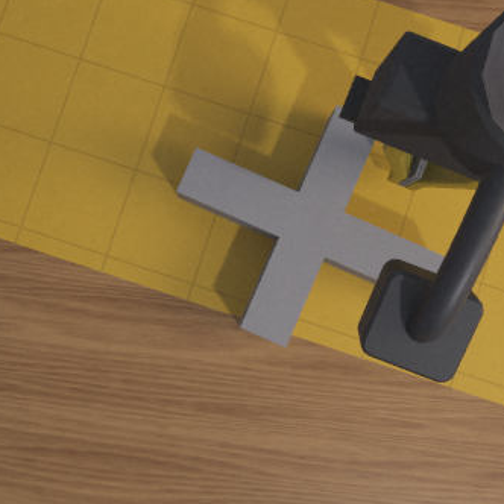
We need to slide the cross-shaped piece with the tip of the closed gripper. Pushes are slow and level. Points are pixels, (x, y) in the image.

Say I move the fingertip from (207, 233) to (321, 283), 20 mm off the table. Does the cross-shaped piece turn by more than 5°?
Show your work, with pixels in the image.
In the image, it goes mostly right.
The center of mass is at (308, 226).
The push's line passes below the center of mass.
Pushing right, below the center of mass, turns it counterclockwise.
Answer: Yes.
